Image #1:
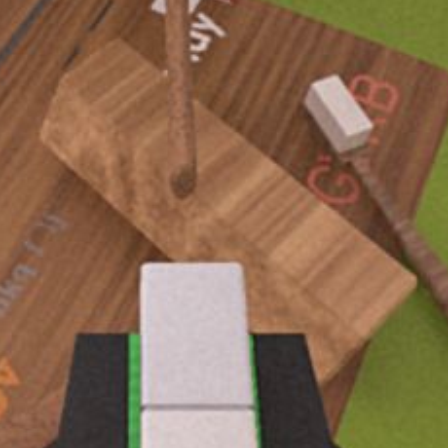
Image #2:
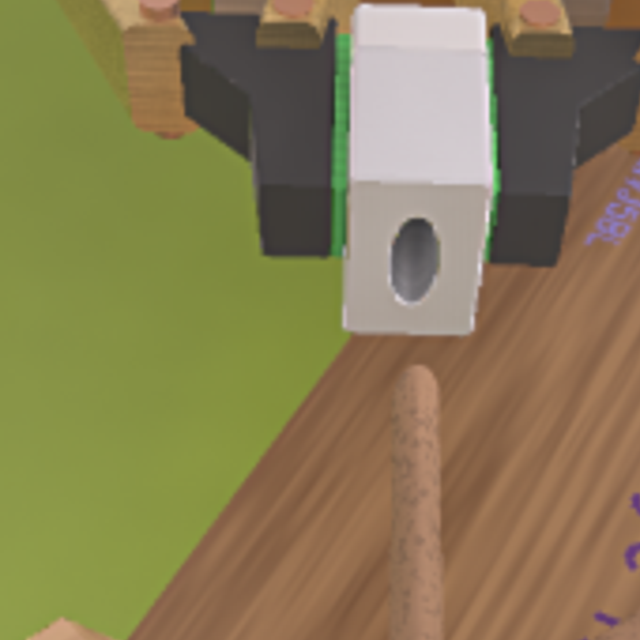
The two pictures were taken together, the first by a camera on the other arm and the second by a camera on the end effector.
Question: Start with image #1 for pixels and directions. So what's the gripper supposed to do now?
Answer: It's lined up and straight, so slide it straight in.

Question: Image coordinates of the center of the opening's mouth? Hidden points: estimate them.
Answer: (187, 291)

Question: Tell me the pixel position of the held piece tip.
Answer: (183, 185)

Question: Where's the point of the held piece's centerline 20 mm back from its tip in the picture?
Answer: (180, 89)

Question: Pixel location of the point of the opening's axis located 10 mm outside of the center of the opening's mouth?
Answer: (185, 233)

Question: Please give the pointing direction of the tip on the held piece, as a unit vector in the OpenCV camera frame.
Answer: [0.00, 0.88, -0.47]

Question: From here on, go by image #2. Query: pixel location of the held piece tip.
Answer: (414, 399)

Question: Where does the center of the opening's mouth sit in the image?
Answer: (414, 263)

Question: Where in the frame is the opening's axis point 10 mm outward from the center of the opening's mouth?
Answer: (414, 333)

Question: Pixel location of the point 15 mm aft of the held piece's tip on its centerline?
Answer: (415, 522)

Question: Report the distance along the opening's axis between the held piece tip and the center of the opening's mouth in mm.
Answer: 18.9 mm

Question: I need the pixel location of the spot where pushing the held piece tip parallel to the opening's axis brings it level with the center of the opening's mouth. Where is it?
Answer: (414, 263)

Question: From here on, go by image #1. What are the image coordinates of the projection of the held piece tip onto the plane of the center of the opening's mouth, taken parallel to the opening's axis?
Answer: (187, 291)
